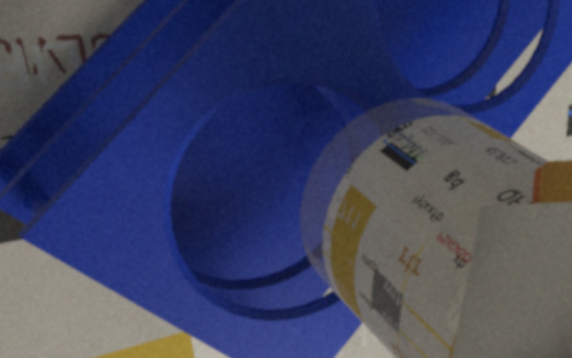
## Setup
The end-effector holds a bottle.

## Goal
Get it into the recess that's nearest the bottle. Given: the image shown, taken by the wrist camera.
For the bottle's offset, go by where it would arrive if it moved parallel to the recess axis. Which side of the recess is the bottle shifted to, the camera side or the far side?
The far side, 19 mm.

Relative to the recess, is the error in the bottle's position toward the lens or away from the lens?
Away from the lens

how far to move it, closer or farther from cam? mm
closer, 19 mm

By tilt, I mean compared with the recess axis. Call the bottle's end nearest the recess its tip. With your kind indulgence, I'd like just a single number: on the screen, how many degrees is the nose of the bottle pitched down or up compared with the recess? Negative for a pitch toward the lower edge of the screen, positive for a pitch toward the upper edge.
+7°

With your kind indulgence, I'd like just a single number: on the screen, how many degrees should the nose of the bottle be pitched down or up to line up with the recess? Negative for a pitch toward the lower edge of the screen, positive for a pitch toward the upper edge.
-7°

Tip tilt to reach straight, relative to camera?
2° toward the camera.

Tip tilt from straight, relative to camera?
2° away from the camera.

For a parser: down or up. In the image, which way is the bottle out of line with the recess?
up

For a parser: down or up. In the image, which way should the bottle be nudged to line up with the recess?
down
